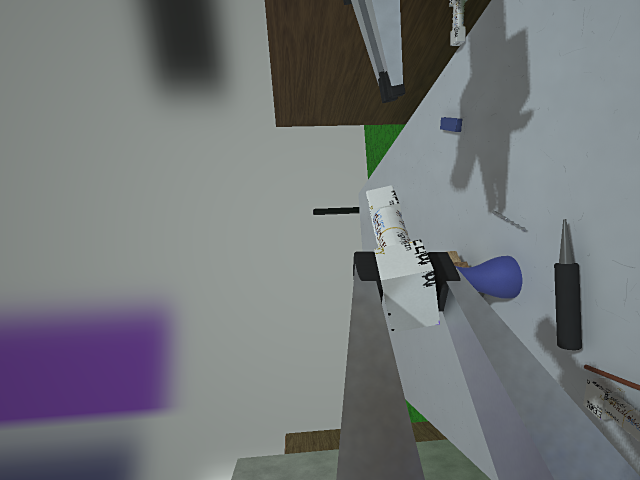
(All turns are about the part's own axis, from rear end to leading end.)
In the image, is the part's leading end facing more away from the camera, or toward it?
away

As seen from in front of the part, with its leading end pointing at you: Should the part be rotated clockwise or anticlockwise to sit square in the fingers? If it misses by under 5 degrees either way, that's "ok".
anticlockwise

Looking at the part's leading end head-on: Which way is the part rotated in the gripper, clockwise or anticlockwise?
clockwise
